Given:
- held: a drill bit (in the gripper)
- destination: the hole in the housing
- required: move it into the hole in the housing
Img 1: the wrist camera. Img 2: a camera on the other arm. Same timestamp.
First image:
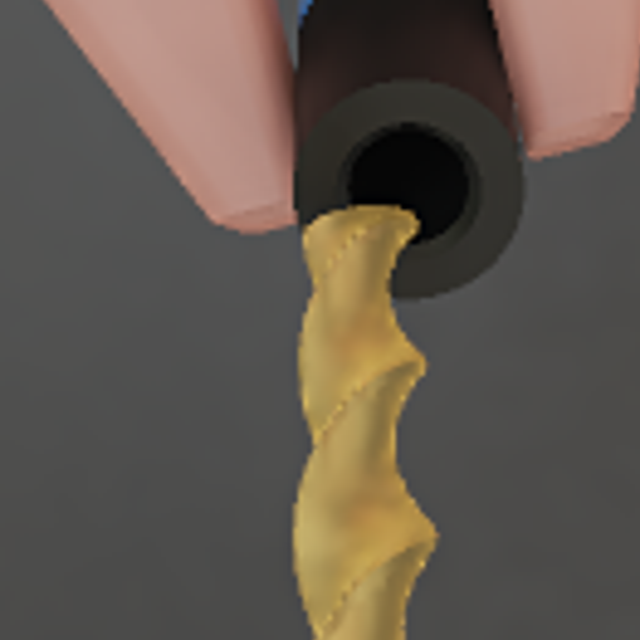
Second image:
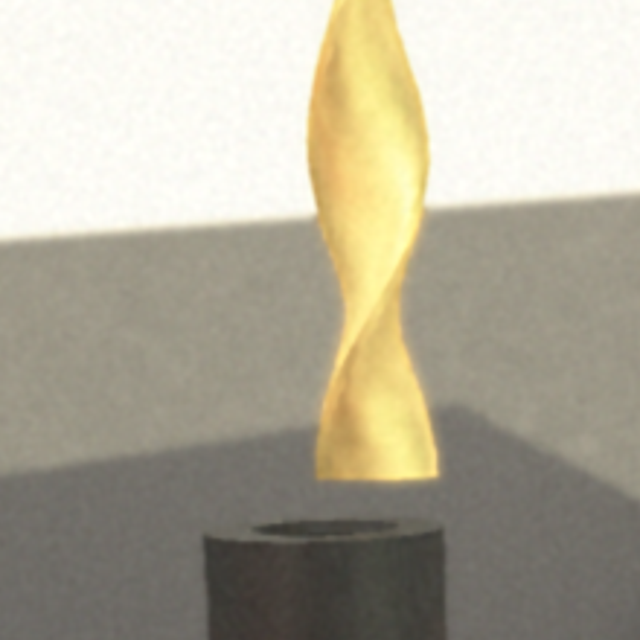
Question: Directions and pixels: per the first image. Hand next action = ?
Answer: Shift the drill bit 2.9 mm right and 1.1 mm closer to the camera. Then guide it straight in.
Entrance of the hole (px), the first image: (408, 193)
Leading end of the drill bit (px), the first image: (360, 230)
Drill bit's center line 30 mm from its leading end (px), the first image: (365, 497)
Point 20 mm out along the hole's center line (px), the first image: (417, 350)
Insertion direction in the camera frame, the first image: [-0.02, -0.61, 0.79]
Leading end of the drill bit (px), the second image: (376, 478)
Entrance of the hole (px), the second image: (323, 527)
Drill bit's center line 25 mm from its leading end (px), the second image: (364, 8)
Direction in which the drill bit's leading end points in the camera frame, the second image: [0.03, 0.98, 0.18]
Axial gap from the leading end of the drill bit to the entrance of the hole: 2.7 mm
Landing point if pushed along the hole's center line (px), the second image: (377, 525)
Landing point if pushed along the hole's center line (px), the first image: (360, 211)
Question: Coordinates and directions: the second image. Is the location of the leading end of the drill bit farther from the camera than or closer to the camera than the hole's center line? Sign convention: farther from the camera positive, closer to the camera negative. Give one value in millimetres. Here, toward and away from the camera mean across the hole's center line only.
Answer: 0.4
